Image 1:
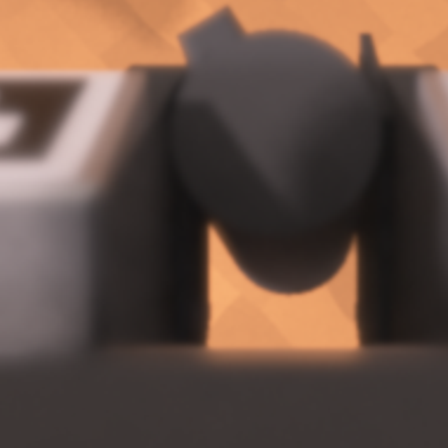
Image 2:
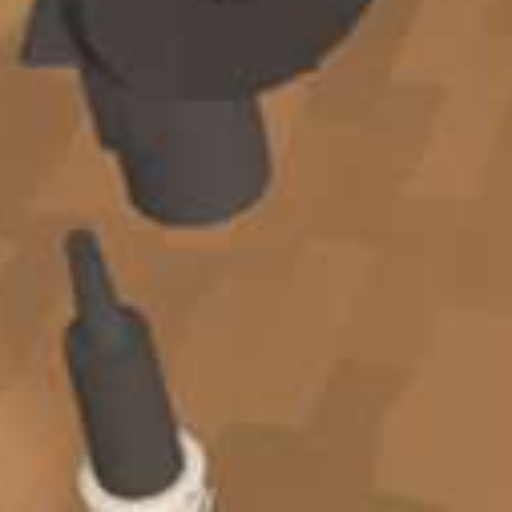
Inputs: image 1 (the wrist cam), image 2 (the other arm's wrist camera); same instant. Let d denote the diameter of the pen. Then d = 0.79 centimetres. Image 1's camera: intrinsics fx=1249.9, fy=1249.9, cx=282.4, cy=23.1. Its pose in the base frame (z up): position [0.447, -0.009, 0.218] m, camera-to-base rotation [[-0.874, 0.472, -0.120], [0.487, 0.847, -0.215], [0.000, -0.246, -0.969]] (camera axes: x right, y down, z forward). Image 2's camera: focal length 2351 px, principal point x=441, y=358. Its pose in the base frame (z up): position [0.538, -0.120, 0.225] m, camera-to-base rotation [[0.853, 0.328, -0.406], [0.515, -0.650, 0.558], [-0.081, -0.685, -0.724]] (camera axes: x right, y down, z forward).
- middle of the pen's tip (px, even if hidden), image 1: x=284, y=116
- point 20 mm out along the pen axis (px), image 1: x=284, y=71
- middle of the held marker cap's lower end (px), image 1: x=289, y=230
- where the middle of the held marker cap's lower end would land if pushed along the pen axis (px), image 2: x=200, y=181
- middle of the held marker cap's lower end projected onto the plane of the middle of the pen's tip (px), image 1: x=289, y=231
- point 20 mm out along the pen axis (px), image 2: x=25, y=35

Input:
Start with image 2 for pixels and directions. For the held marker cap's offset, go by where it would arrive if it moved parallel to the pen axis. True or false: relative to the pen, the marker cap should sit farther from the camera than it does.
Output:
False
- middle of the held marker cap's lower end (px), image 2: x=200, y=178

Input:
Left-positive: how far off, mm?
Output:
-10.1 mm

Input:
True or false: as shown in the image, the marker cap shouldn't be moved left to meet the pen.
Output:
False
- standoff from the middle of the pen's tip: 0.4 mm

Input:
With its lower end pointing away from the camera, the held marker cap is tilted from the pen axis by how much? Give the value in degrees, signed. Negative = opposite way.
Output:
2
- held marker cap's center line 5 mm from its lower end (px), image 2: x=188, y=131
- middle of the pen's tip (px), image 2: x=79, y=239
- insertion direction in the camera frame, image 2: [0.08, 0.69, 0.72]

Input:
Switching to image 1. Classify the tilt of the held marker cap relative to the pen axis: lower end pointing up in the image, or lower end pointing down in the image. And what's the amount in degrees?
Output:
down, 2 degrees

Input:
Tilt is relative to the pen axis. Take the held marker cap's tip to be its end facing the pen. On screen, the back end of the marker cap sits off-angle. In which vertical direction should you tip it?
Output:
Down

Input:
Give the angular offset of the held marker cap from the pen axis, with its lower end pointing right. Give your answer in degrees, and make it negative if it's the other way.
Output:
1
